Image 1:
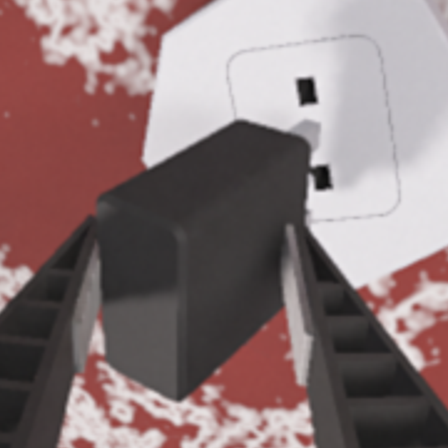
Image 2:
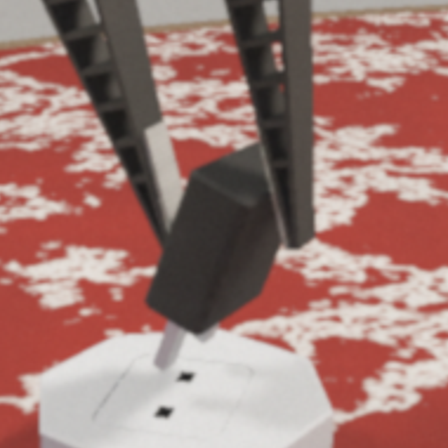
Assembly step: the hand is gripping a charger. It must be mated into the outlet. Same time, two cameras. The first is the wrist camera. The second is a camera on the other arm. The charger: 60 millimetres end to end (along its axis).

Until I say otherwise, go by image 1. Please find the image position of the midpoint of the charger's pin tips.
[309, 177]
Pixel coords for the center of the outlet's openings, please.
[314, 135]
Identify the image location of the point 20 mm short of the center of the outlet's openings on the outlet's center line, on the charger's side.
[302, 169]
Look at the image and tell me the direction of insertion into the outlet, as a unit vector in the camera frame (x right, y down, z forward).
[0.24, -0.25, 0.94]
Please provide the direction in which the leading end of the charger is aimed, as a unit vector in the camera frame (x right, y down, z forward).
[0.56, -0.24, 0.79]
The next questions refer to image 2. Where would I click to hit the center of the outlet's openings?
[175, 394]
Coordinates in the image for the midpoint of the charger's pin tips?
[183, 351]
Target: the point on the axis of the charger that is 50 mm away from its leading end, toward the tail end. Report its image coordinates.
[241, 201]
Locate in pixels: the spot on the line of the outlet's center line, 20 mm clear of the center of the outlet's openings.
[174, 329]
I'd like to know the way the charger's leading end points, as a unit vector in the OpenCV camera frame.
[-0.32, 0.78, 0.54]
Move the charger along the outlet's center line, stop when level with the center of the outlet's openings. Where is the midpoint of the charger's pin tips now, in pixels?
[184, 385]
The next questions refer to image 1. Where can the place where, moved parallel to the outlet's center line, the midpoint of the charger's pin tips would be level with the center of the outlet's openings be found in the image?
[315, 159]
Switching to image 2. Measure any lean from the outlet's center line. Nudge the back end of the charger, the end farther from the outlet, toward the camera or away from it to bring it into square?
Away from it
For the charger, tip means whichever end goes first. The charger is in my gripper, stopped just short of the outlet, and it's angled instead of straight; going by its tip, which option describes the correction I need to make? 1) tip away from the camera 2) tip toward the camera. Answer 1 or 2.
2
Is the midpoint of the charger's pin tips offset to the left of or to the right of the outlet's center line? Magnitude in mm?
Right, 2.5 mm
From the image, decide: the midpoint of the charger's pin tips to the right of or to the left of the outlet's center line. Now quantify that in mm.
Right, 2.5 mm
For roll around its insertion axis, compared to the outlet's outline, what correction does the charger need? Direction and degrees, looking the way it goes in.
Counterclockwise 15°
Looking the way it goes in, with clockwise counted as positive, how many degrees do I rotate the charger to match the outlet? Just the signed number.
-15
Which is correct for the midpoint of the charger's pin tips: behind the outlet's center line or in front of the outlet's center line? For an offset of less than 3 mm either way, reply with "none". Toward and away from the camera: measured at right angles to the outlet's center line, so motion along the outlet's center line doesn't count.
Behind
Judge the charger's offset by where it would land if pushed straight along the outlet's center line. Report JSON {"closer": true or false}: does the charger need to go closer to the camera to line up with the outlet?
{"closer": true}
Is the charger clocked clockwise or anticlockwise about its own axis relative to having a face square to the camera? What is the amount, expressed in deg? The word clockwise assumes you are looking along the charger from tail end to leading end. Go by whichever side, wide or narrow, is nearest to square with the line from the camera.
Clockwise, 20°
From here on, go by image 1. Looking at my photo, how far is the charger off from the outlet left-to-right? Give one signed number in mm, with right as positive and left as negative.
+2.0 mm
